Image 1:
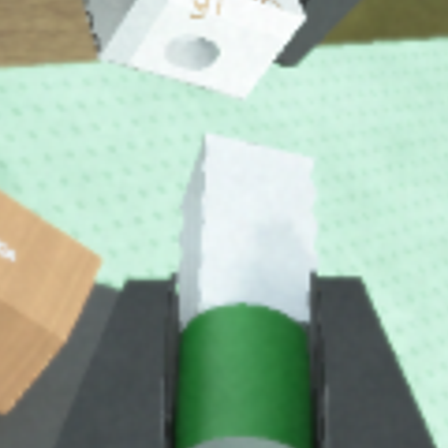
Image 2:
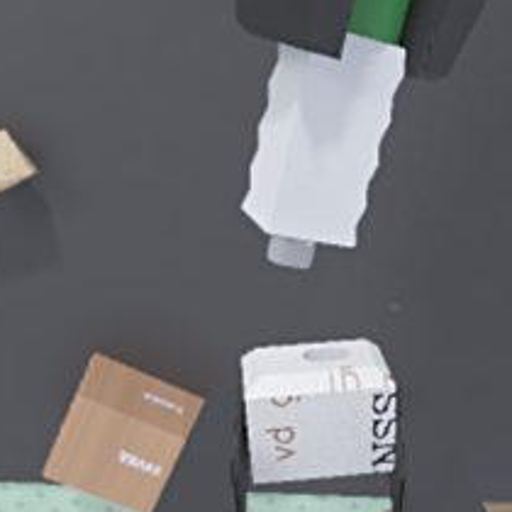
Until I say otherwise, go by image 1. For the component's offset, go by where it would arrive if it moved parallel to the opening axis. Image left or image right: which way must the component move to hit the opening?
Image left
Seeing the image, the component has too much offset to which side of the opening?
The right
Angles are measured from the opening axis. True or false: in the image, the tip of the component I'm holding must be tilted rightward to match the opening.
False
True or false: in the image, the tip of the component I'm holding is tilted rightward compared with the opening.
True
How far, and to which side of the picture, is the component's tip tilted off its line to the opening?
12.3° to the right
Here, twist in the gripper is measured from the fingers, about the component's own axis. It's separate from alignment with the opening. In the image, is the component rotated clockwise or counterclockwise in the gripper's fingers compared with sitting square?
clockwise
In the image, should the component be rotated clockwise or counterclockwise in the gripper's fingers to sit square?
counterclockwise
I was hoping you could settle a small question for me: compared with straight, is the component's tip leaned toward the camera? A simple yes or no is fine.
No
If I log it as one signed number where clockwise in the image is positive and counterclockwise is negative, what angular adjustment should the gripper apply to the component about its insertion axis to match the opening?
15.5°
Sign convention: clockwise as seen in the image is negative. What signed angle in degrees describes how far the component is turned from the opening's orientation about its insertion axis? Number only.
15.5
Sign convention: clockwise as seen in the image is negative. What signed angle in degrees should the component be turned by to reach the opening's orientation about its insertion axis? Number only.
-15.5
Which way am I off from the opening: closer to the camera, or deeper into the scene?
Deeper into the scene.
